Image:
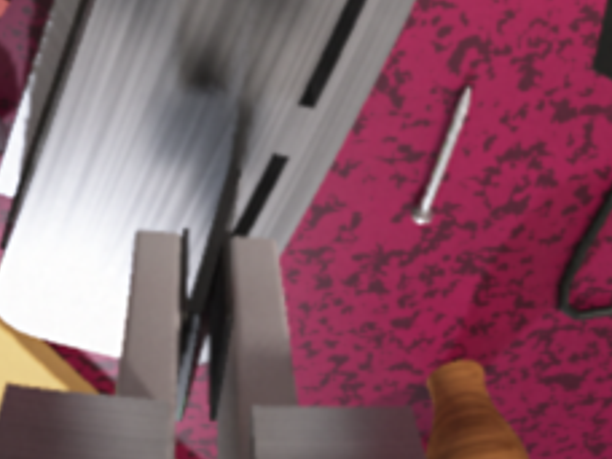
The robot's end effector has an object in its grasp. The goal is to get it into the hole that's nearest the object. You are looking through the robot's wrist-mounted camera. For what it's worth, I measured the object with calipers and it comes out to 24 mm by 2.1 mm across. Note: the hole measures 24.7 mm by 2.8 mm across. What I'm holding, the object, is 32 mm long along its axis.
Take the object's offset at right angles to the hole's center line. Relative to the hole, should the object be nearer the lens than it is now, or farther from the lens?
Nearer
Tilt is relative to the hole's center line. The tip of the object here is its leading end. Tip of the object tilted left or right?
Right
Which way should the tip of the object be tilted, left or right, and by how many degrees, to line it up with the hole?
Left, 10 degrees
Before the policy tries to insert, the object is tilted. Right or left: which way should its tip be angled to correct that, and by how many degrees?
Left, 10 degrees
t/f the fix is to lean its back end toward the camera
false
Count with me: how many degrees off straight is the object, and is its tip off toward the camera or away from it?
4 degrees, away from the camera.
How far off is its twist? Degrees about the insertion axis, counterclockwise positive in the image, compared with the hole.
+13
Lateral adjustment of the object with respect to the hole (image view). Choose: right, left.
Right
